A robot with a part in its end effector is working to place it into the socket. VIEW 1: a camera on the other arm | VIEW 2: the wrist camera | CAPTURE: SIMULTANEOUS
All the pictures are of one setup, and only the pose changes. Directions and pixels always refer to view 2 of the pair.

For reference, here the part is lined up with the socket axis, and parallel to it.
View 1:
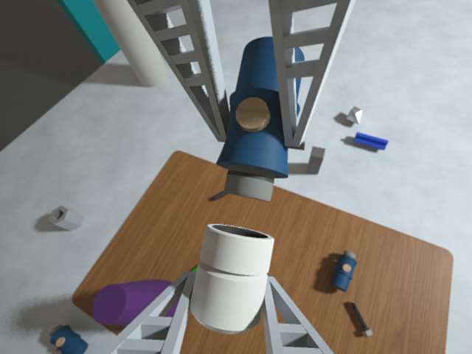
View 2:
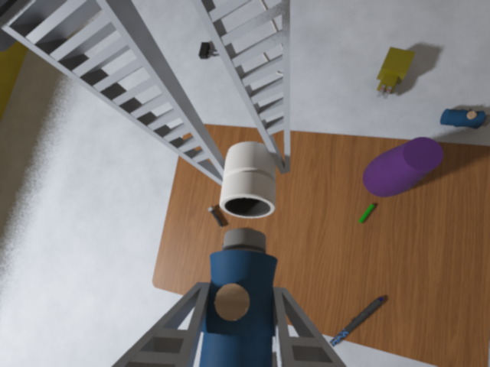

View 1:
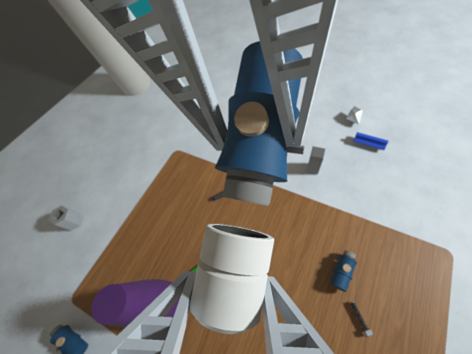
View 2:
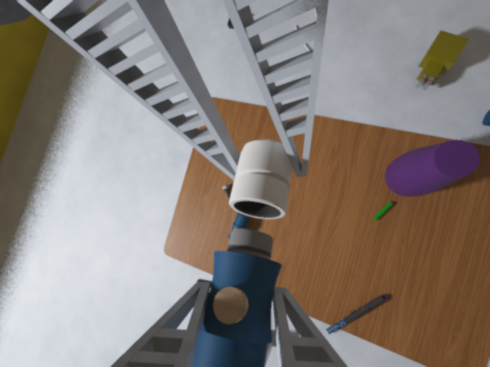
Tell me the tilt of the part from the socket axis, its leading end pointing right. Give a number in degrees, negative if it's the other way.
0.0
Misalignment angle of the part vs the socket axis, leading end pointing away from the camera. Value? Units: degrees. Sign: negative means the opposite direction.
+0.1
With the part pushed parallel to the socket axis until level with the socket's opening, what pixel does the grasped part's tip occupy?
[257, 209]
